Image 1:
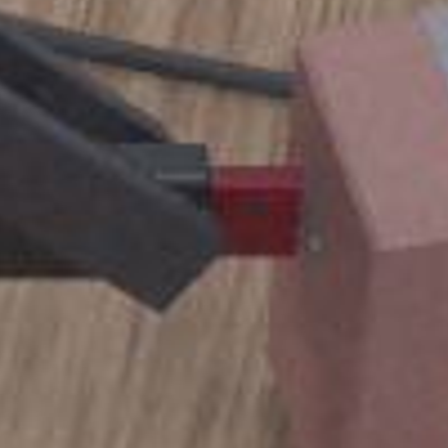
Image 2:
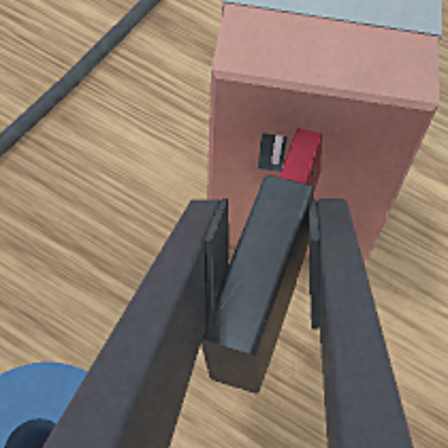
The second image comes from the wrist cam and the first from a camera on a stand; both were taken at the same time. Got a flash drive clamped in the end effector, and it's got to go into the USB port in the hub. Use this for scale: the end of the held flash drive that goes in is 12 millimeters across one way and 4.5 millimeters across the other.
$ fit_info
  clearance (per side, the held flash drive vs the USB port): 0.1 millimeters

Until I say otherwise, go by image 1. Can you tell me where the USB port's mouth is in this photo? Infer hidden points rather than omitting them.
x=306, y=213
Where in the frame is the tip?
x=298, y=212
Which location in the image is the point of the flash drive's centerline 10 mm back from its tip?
x=220, y=212
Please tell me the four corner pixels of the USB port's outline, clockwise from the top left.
x=305, y=168, x=315, y=194, x=307, y=258, x=298, y=232
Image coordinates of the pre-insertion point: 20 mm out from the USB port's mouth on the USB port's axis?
x=159, y=237
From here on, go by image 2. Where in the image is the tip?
x=309, y=150
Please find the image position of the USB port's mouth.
x=271, y=153
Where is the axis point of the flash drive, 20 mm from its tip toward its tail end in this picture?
x=275, y=246
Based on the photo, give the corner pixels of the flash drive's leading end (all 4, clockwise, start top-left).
x=297, y=126, x=323, y=132, x=320, y=172, x=297, y=167
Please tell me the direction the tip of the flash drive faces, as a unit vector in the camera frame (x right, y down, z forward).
[0.29, -0.77, 0.57]
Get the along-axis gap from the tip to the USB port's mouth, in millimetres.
3
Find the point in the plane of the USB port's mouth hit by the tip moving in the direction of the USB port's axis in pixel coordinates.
x=311, y=134
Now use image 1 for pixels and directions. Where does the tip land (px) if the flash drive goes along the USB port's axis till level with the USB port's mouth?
x=324, y=207
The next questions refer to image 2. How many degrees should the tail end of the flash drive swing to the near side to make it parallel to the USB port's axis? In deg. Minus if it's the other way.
-1
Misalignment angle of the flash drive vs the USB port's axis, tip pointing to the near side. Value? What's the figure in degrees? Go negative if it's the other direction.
-1
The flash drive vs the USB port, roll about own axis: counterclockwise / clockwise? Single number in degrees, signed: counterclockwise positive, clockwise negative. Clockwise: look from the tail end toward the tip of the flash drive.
7
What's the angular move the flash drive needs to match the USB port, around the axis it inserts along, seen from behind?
7 degrees clockwise
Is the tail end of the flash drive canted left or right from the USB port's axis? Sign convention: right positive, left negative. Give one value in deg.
-11
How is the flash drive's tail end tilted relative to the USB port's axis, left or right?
left
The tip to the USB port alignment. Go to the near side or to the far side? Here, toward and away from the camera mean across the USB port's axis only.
far side
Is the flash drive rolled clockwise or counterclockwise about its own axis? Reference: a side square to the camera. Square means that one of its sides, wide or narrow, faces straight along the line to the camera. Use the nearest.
counterclockwise
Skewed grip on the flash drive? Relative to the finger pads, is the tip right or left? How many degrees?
17° right
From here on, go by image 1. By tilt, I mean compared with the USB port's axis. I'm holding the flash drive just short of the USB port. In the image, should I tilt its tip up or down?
Up
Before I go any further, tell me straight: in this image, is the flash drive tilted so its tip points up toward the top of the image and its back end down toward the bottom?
No
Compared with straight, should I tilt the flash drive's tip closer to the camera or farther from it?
Farther from the camera.
